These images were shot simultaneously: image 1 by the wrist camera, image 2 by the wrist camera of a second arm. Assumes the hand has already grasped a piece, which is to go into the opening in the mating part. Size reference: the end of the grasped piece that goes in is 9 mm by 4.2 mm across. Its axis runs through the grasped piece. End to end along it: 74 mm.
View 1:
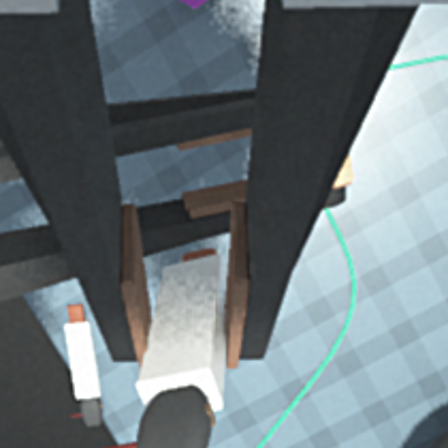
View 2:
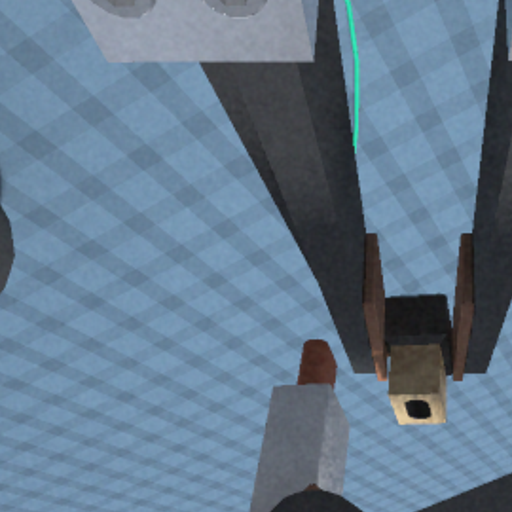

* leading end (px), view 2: (321, 353)
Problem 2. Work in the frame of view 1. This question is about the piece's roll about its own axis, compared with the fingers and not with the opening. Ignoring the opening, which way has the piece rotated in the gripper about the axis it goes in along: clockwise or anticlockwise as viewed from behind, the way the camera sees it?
anticlockwise
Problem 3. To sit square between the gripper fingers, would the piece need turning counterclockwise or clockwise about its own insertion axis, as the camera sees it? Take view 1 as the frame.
Clockwise
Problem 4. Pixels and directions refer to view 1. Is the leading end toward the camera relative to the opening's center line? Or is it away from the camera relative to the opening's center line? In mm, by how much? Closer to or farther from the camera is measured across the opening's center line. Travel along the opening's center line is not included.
away, 12 mm
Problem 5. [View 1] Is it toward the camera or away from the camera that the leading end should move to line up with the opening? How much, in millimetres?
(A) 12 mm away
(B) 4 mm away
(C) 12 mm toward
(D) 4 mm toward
C
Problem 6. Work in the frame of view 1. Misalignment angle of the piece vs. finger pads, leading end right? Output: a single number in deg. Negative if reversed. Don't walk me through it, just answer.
4.9
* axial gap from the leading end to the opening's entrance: 4 mm
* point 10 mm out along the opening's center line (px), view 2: (417, 454)
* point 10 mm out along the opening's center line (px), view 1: (326, 183)
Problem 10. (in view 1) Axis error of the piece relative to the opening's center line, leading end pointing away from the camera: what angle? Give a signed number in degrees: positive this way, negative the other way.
-0.3
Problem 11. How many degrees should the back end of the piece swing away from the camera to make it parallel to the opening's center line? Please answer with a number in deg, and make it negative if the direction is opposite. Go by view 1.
-0.3
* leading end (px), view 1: (200, 257)
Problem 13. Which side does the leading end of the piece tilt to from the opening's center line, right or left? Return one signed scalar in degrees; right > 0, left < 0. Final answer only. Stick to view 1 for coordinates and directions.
5.7
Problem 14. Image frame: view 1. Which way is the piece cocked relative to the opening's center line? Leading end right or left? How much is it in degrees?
right, 5.7°
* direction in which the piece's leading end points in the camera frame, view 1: [0.08, -0.54, 0.84]
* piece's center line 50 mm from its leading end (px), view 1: (182, 379)
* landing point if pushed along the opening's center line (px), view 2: (323, 334)
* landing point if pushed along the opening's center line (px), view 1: (200, 250)
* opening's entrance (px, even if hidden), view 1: (319, 168)
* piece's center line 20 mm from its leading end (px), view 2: (304, 463)
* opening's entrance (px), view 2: (418, 409)
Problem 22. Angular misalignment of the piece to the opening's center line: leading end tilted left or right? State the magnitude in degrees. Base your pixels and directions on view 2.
right, 1.4°
